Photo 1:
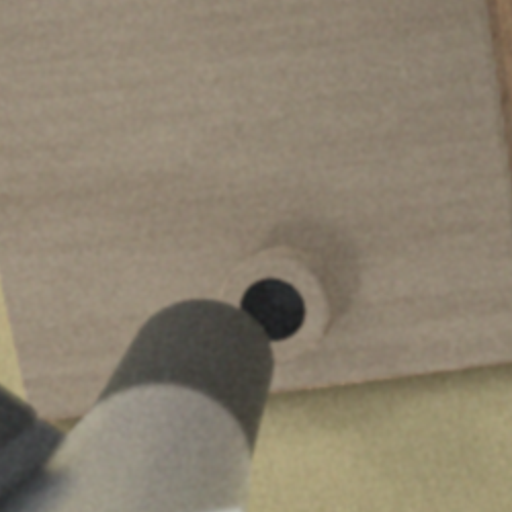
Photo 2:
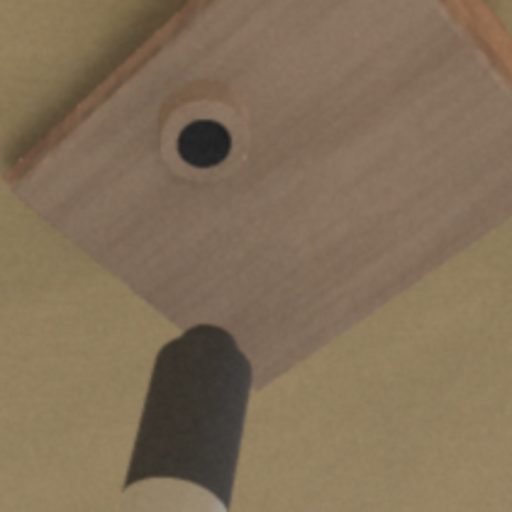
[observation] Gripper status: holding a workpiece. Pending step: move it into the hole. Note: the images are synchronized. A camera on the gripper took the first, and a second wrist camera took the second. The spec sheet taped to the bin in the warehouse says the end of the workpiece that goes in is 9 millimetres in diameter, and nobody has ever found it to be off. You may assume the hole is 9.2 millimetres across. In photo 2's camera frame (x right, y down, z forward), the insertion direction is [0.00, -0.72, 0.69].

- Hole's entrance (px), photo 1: [272, 309]
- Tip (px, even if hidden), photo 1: [209, 348]
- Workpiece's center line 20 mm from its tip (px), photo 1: [180, 416]
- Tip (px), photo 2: [208, 345]
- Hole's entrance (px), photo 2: [204, 144]
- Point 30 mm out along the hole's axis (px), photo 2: [211, 251]
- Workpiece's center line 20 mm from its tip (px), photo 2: [187, 446]
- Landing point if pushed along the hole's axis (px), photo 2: [199, 185]
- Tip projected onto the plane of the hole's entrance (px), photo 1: [308, 267]
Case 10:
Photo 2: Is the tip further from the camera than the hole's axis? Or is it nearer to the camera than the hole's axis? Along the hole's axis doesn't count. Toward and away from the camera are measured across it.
Further
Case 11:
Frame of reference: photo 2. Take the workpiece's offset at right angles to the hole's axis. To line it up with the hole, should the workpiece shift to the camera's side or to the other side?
the camera's side
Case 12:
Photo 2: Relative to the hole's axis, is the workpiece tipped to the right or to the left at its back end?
Left
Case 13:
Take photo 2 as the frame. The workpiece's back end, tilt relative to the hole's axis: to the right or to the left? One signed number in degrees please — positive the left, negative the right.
11
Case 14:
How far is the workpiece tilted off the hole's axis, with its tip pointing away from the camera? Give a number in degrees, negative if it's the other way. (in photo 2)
-3
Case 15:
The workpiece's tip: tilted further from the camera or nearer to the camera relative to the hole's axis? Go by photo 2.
Nearer
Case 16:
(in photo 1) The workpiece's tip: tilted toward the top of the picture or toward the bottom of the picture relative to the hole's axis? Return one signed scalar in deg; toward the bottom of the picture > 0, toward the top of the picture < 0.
-3
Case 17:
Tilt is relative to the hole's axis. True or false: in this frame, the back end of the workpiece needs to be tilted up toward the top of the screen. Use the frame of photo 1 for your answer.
True
